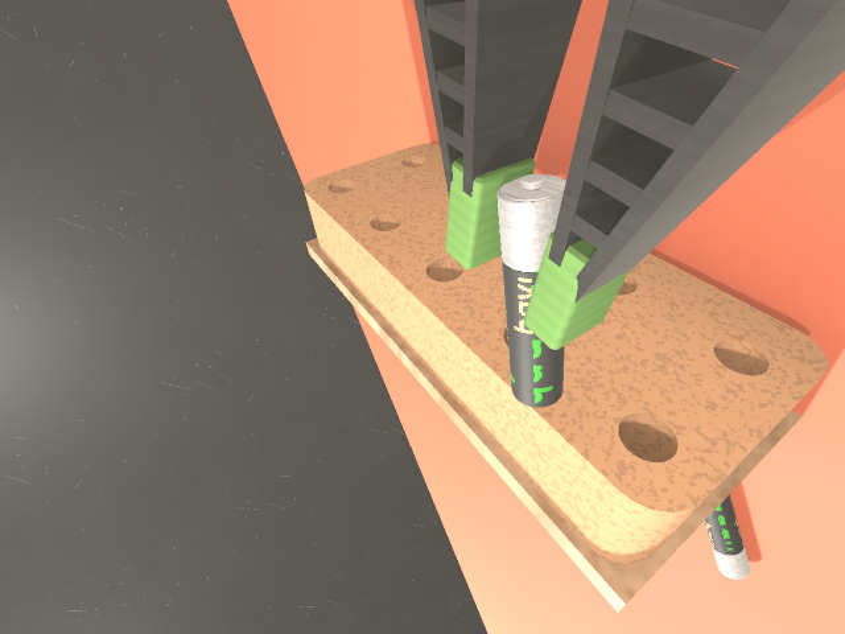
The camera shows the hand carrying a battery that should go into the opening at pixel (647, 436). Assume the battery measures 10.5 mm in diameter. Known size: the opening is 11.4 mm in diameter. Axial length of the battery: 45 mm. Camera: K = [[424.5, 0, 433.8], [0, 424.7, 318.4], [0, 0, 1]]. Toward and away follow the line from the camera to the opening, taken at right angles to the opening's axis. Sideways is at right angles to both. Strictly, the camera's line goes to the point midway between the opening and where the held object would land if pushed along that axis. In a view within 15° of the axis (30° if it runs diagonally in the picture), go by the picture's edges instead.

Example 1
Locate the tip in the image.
(537, 389)
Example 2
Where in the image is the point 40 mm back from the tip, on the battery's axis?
(533, 211)
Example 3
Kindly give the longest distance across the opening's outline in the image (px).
63 px
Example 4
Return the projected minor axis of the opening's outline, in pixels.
44 px
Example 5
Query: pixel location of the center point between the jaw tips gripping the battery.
(518, 283)
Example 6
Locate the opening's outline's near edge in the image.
(641, 459)
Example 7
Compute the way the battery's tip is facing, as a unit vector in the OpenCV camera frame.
[0.16, 0.78, 0.60]
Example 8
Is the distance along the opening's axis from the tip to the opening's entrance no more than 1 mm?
no
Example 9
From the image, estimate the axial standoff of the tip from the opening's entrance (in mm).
6.8 mm
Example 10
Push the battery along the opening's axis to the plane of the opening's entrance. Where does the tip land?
(533, 407)
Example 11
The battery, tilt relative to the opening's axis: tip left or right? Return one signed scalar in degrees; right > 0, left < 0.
+8.9
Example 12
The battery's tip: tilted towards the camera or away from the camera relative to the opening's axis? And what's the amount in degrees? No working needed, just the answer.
towards, 2.2°
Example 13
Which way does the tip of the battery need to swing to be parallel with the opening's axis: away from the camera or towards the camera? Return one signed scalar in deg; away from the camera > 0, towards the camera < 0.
+2.2
